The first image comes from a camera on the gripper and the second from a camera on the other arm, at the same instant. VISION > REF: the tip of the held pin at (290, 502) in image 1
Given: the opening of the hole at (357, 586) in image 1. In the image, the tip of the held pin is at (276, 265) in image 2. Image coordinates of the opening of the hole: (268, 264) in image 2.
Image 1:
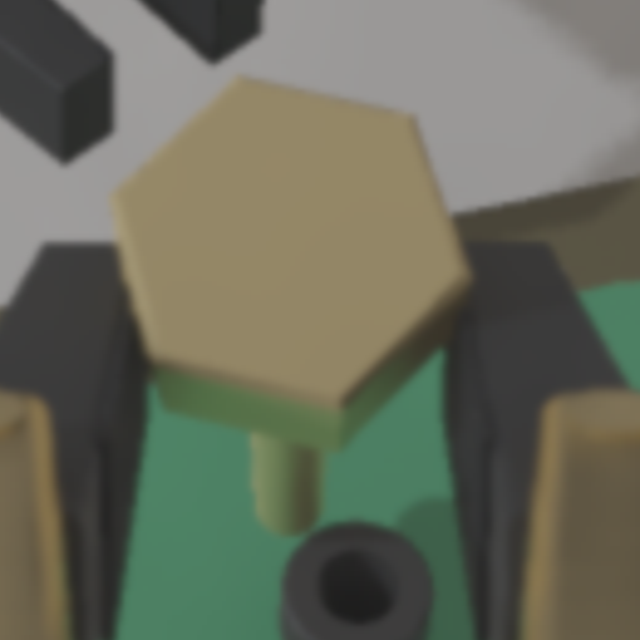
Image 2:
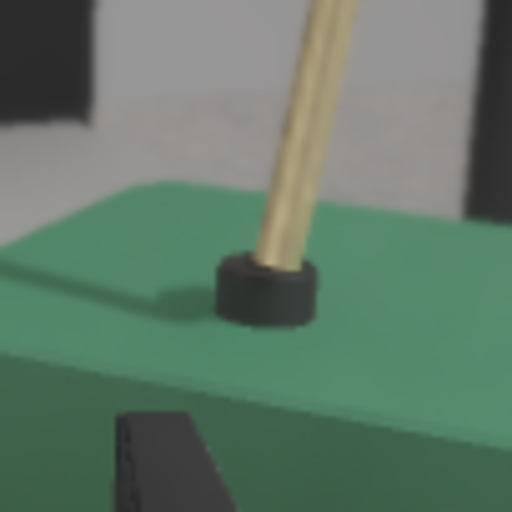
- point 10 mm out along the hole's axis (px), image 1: (364, 519)
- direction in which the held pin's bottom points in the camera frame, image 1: [0.00, 0.43, 0.90]
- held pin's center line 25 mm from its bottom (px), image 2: (327, 35)
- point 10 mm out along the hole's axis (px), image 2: (273, 176)
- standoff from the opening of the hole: 2 mm
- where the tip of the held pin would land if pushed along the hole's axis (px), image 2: (275, 283)
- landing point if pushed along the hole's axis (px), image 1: (289, 515)
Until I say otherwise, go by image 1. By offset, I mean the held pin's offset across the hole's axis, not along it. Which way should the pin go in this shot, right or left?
It should go right.
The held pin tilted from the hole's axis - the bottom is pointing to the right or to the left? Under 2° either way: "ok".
ok
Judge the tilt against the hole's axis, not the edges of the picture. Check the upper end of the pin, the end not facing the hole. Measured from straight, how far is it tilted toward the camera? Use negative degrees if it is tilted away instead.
14°
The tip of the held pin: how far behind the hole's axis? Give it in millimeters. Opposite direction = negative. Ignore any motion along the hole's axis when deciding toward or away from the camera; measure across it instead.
5
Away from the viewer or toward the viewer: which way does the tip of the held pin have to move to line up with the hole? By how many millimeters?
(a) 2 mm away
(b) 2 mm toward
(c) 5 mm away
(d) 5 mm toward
d
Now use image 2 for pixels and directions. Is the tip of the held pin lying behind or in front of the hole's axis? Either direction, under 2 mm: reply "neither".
in front
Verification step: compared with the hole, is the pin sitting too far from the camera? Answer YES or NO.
NO
